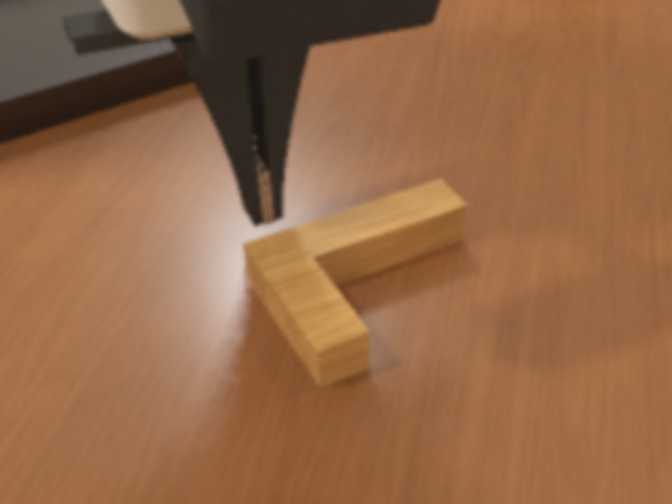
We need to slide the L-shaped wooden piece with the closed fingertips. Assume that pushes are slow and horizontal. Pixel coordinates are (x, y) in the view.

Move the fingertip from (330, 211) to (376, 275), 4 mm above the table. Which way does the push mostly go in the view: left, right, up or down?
down

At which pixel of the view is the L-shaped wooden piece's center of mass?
(345, 265)

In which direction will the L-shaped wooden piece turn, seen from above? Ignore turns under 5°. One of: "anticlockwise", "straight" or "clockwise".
clockwise
